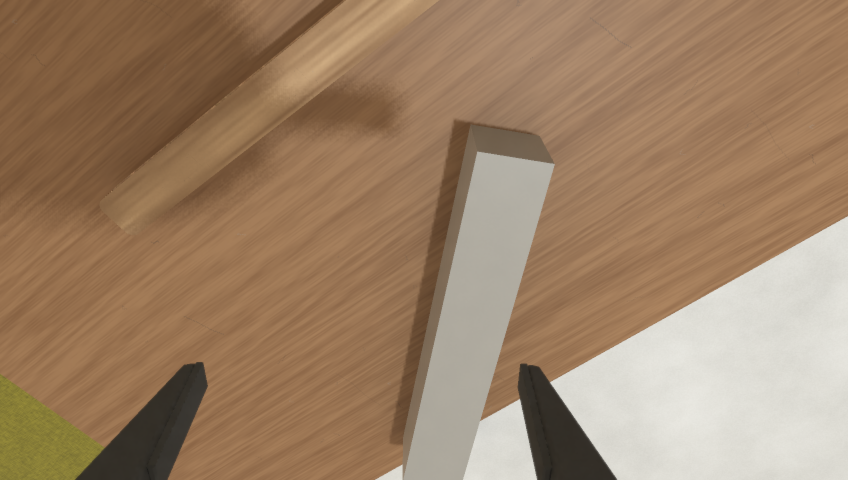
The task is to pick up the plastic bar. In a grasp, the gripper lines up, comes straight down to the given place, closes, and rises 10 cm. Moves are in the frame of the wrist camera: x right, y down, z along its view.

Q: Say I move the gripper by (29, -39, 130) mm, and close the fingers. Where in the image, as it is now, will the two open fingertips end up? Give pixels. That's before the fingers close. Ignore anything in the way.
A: (387, 211) and (542, 213)

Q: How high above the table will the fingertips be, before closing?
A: 5 mm

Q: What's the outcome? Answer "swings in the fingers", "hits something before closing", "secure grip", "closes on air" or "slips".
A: secure grip
